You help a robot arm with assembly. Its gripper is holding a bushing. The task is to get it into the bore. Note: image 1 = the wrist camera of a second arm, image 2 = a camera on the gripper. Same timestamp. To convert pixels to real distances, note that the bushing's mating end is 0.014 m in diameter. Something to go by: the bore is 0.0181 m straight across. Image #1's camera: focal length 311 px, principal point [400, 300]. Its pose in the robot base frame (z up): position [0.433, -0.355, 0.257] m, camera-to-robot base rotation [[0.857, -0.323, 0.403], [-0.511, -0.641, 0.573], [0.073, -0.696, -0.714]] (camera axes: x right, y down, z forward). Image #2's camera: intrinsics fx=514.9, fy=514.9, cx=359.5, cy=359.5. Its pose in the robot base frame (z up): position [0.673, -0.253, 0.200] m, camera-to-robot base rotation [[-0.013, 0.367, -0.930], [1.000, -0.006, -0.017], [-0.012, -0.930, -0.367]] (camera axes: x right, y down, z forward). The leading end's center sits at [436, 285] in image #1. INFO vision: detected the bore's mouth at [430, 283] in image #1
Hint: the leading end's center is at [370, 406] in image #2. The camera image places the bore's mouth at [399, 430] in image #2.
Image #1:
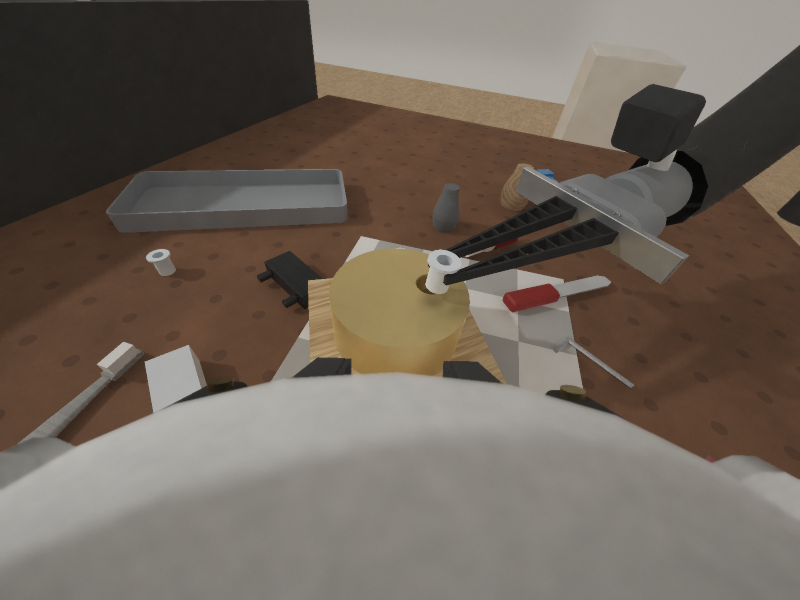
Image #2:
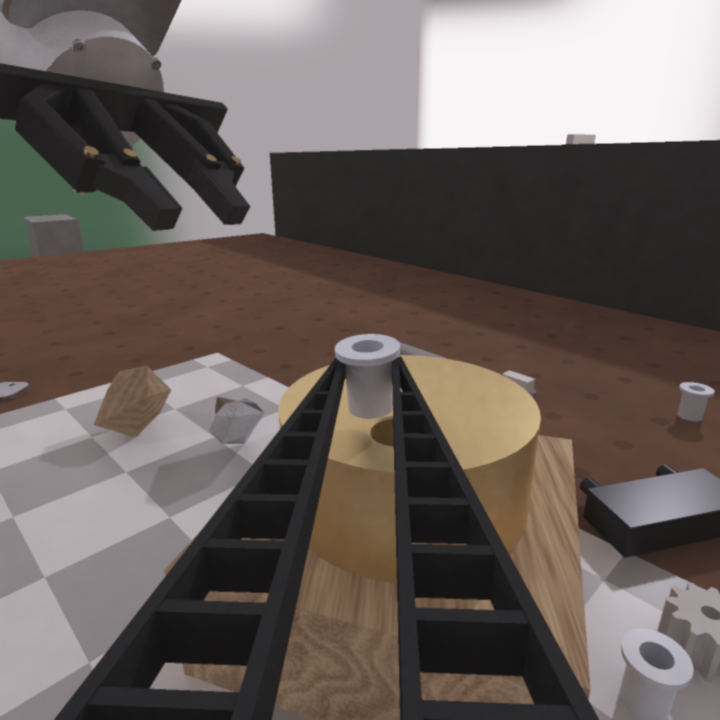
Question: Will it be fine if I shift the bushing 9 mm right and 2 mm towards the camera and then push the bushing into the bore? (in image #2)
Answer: No. Swing the bushing's rear end 2.4° right and 2.9° away from the camera, pivoting on its leading end. Then make that move, and slide it straight in.
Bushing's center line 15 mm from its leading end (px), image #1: [442, 267]
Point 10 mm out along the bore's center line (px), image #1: [432, 272]
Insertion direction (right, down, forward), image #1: [-0.07, 0.70, 0.71]
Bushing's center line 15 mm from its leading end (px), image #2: [368, 362]
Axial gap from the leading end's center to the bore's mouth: 7 mm
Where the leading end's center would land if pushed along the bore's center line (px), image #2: [370, 426]
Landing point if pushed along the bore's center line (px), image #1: [435, 293]
